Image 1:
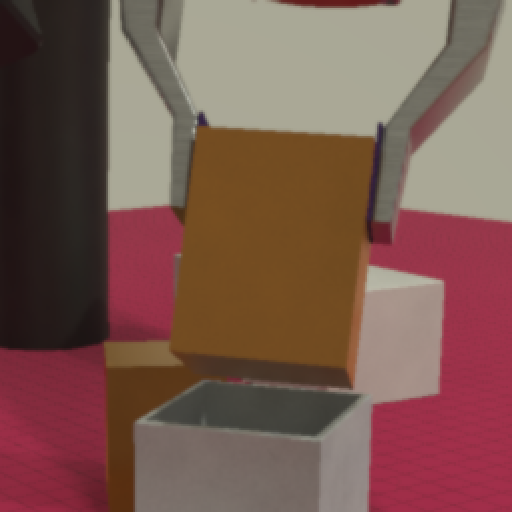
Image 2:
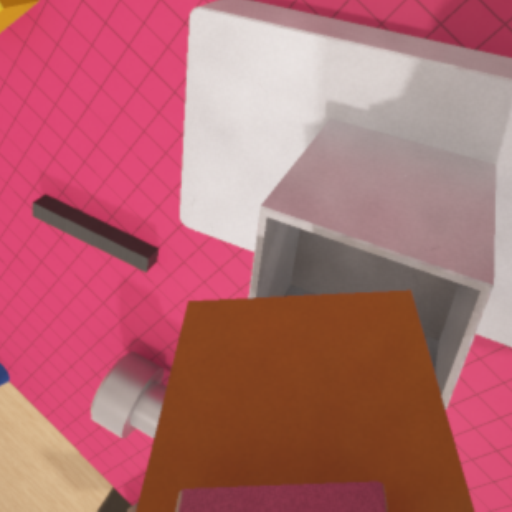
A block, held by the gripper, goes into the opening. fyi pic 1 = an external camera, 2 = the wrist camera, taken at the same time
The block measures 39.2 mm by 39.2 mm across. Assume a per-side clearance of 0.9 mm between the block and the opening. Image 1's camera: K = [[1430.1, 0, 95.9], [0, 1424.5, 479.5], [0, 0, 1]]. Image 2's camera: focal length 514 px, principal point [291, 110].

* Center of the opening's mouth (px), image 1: [256, 407]
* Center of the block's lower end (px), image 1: [265, 371]
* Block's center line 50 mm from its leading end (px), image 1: [291, 160]
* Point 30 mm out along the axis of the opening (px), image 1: [258, 282]
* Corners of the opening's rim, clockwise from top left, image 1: [143, 420], [206, 381], [363, 394], [315, 436]
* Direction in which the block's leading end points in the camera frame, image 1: [-0.13, 0.99, -0.03]
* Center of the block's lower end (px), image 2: [304, 373]
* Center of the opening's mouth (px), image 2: [348, 331]
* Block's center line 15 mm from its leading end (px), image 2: [306, 453]
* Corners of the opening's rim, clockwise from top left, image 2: [266, 216], [480, 290], [425, 440], [247, 362]
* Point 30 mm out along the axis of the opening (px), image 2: [296, 473]
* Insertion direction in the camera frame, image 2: [0.35, -0.35, 0.87]
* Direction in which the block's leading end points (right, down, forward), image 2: [0.00, -0.41, 0.91]
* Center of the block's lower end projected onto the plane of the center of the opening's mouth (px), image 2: [321, 334]
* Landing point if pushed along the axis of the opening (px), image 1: [264, 413]
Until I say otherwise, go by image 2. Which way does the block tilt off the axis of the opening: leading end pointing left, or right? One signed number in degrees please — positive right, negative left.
-21
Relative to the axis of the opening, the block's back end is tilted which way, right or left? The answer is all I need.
Right
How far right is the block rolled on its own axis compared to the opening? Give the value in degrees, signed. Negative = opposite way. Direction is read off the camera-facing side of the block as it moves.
-11
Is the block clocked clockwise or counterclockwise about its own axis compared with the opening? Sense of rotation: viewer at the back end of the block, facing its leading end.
Counterclockwise
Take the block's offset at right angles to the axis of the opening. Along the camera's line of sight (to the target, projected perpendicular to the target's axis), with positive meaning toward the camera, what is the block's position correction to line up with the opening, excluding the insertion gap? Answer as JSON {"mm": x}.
{"mm": 4.2}
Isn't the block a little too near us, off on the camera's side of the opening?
No
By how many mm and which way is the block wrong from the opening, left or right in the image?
4.8 mm left
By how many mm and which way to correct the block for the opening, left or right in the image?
4.8 mm right
